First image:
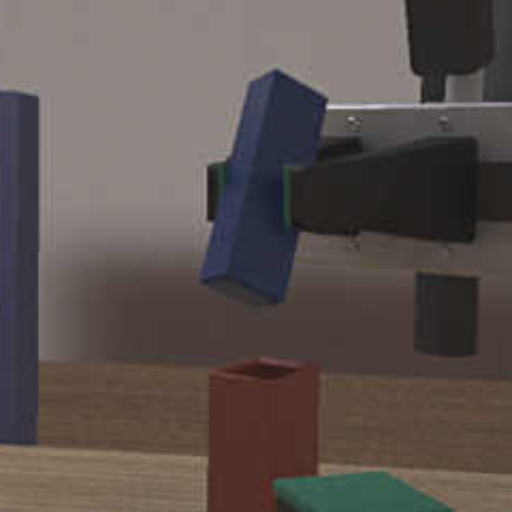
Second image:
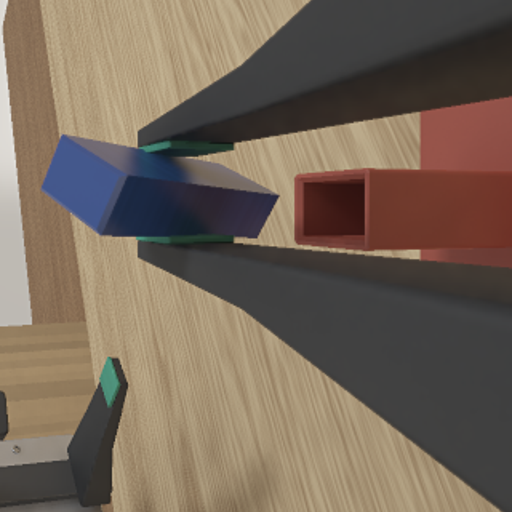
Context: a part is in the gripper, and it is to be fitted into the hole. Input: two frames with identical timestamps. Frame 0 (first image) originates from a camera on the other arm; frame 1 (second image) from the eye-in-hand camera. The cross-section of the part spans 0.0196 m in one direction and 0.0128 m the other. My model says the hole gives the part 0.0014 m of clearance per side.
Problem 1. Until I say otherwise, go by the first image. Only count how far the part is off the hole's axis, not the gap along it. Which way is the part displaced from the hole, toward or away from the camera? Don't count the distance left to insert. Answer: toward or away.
toward
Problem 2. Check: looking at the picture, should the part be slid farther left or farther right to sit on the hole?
Farther right
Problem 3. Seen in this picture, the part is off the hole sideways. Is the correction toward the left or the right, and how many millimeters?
Toward the right, 7 mm
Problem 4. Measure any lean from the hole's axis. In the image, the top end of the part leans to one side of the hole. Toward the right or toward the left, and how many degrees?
Toward the right, 12°
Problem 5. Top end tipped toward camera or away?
away
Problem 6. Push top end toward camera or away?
toward
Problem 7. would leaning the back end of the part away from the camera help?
no
